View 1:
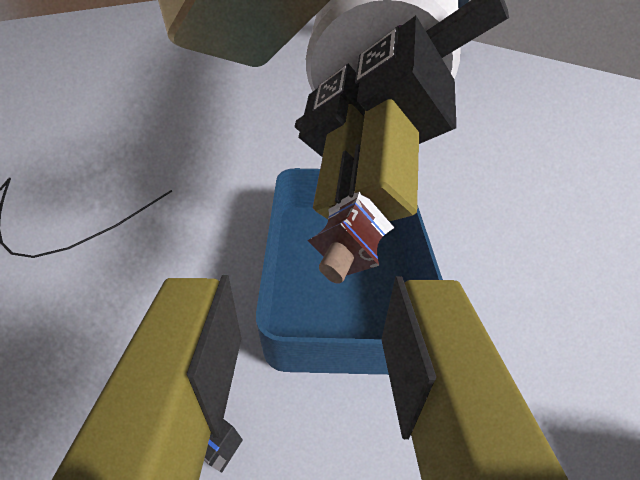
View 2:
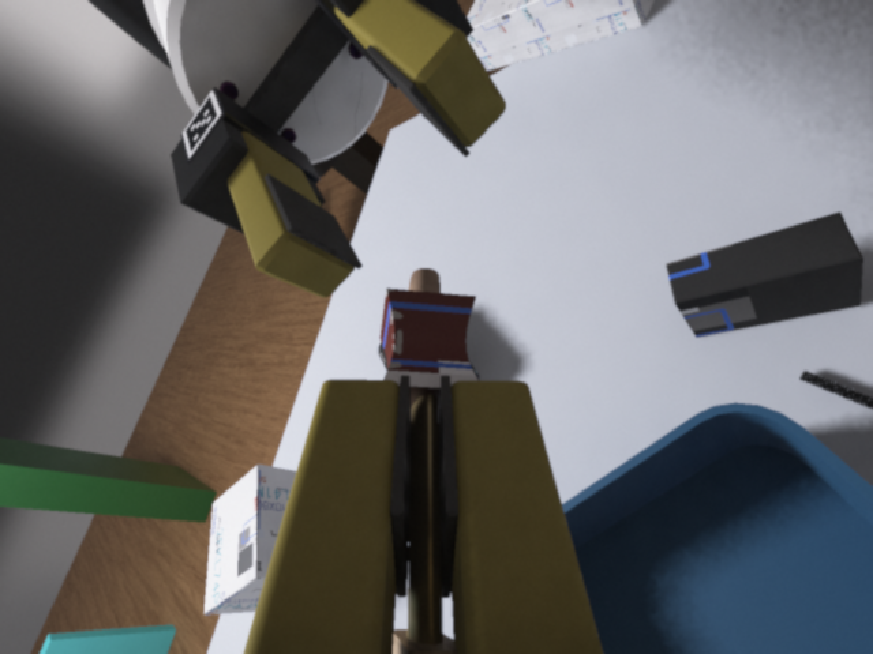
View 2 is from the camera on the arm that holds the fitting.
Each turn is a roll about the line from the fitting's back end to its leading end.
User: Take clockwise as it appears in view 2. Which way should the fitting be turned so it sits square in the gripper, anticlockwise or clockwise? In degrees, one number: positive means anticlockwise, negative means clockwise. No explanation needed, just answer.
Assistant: +9
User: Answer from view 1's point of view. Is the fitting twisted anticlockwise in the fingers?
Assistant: Yes
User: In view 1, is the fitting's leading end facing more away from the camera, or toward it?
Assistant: Toward
